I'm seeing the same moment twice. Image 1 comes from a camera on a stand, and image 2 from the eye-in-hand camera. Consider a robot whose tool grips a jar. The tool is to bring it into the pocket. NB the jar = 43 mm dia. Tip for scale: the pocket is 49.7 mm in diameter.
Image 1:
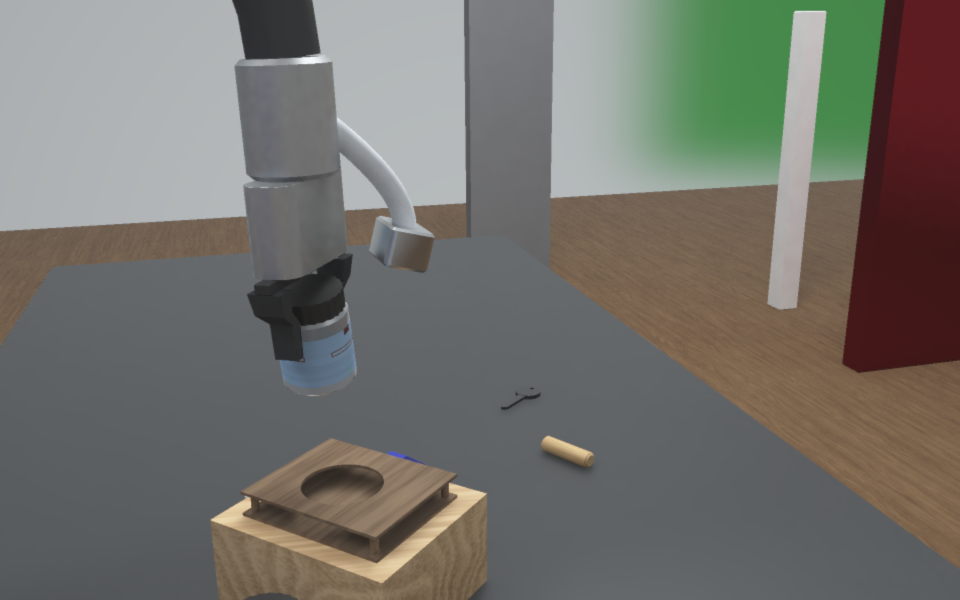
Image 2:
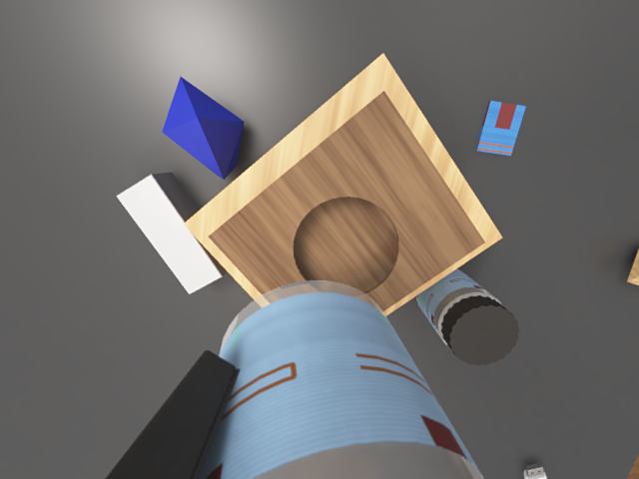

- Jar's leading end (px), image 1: [320, 377]
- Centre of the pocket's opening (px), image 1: [342, 483]
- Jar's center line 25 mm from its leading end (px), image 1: [314, 341]
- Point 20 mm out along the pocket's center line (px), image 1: [340, 453]
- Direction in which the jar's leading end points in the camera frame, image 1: [0.05, 0.88, 0.47]
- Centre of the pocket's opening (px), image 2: [346, 249]
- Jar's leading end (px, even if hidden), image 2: [308, 349]
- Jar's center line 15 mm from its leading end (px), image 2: [317, 401]
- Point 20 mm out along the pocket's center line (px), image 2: [350, 265]
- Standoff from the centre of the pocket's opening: 63 mm
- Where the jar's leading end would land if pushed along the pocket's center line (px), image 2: [313, 262]
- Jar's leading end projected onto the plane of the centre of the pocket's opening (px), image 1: [326, 474]

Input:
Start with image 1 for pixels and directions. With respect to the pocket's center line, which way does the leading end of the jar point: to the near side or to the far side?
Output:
Far side

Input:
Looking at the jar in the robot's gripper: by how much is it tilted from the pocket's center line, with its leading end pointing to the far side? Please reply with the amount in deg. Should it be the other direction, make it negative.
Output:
10

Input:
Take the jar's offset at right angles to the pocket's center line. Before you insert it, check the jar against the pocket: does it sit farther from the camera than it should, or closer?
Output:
Farther

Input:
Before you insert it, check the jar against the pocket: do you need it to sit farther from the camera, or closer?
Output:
Closer

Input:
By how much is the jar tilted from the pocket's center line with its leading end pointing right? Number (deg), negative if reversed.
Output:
5

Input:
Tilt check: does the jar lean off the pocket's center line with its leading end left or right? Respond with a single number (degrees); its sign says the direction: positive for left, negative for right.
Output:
-5

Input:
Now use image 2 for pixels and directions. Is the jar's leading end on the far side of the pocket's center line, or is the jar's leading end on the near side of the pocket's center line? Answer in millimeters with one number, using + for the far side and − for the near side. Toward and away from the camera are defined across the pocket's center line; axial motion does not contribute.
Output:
5

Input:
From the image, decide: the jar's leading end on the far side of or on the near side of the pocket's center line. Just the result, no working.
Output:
Far side
